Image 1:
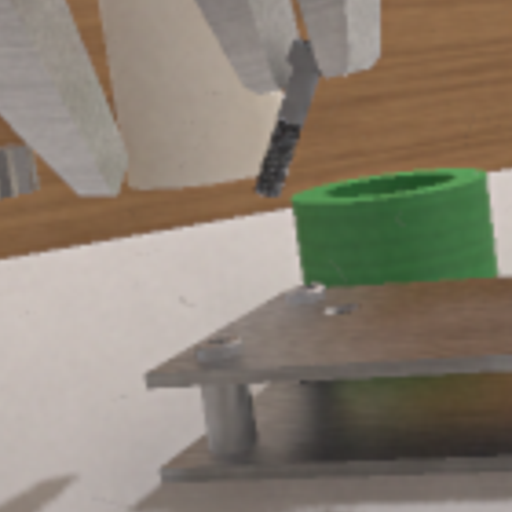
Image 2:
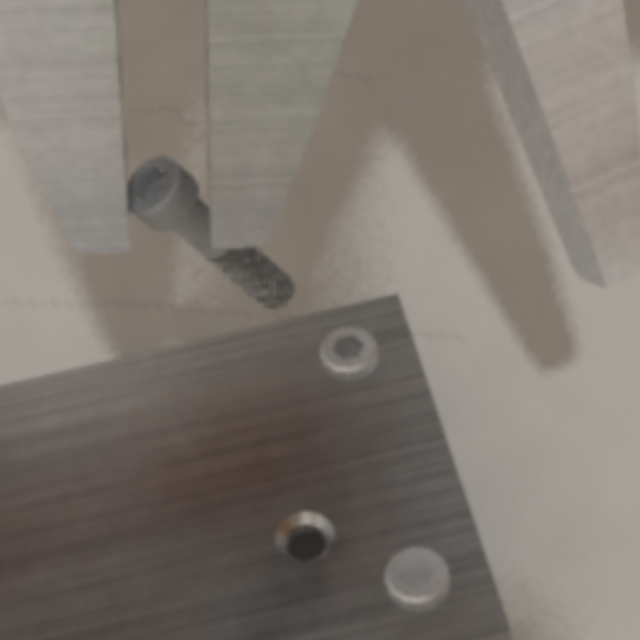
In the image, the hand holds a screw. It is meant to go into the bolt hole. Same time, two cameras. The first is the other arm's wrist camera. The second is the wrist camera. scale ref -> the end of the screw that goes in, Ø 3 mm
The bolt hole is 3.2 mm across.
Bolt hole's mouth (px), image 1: [342, 309]
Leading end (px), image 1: [266, 193]
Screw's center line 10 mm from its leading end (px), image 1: [295, 106]
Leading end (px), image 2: [278, 293]
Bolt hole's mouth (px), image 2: [304, 537]
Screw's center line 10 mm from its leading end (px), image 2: [205, 231]
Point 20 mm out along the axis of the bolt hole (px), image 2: [275, 380]
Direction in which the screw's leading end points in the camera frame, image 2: [0.55, 0.47, 0.69]
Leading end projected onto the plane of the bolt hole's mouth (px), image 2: [300, 419]
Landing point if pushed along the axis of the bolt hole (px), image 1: [286, 337]
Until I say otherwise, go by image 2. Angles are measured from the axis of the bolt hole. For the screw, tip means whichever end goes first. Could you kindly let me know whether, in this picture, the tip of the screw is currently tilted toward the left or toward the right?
The tip is tilted toward the right.
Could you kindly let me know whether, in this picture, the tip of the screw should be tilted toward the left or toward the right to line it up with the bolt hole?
The tip should be tilted toward the left.
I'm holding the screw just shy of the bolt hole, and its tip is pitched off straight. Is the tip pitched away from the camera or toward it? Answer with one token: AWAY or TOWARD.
AWAY
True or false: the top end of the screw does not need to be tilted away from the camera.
False
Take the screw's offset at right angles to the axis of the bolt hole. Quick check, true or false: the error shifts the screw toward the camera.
False
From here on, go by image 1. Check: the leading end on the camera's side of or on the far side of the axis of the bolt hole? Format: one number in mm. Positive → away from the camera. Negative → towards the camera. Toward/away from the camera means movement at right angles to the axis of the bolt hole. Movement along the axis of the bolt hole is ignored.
-8.9
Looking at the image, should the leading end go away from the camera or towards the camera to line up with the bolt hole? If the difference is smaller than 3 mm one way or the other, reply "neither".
Away
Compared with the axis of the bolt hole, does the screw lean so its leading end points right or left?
Left
